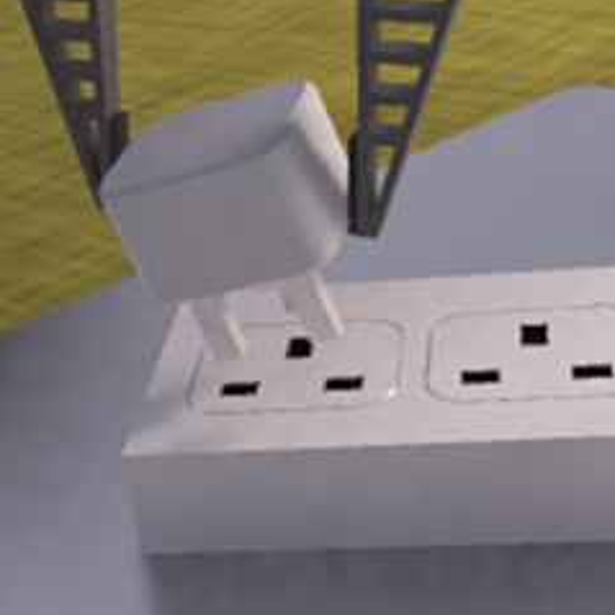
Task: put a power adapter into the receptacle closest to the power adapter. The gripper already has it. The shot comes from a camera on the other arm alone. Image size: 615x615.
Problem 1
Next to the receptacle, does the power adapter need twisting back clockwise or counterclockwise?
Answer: counterclockwise
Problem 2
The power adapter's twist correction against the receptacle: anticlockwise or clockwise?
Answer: The twist correction is anticlockwise.
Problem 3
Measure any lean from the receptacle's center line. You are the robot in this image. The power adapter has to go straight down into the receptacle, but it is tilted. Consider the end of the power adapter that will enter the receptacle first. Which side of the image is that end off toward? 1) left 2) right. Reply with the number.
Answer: 2
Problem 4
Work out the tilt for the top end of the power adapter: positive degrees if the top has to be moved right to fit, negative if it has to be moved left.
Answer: +15°
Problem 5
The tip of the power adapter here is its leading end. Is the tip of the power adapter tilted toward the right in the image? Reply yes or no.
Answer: yes
